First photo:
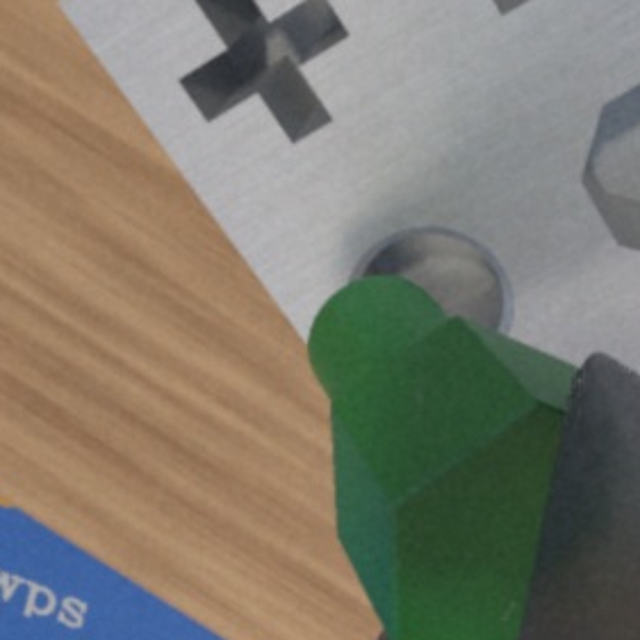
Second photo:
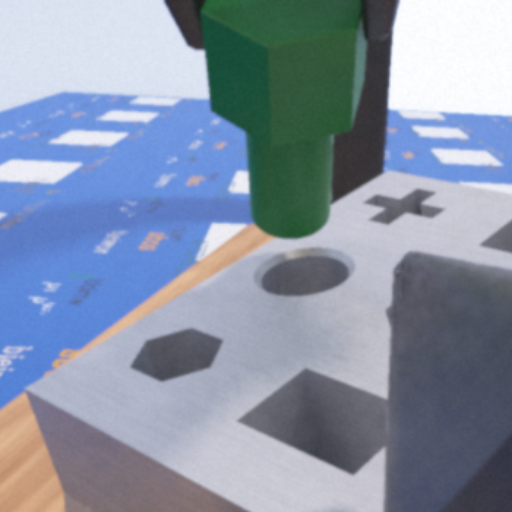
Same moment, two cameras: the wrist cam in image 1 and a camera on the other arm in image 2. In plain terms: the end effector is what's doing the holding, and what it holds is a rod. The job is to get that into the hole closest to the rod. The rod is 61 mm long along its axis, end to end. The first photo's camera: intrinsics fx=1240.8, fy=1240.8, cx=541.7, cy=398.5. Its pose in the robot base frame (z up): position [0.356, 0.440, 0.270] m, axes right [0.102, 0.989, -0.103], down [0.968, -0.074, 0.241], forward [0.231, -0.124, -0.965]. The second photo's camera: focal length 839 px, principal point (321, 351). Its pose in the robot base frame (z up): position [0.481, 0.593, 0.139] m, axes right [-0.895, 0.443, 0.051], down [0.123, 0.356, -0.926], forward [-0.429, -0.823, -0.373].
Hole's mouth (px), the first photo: (430, 307)
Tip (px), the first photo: (376, 341)
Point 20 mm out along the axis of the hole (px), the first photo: (422, 359)
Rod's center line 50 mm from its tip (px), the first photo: (496, 502)
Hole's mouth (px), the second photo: (304, 270)
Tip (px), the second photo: (290, 210)
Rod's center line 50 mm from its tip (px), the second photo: (288, 42)
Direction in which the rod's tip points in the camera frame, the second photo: [-0.02, 0.59, 0.80]
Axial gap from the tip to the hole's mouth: 14.7 mm
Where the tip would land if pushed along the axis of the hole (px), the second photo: (297, 259)
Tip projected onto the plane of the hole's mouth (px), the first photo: (385, 304)

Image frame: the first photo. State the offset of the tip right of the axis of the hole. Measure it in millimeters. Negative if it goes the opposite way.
-7.1

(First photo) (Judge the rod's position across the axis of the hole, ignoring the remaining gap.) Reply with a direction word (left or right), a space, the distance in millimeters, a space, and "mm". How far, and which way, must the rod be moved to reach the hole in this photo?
right 7.1 mm

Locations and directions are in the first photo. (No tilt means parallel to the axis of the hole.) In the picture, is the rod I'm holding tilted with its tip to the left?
Yes

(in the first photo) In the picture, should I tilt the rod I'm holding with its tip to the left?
No
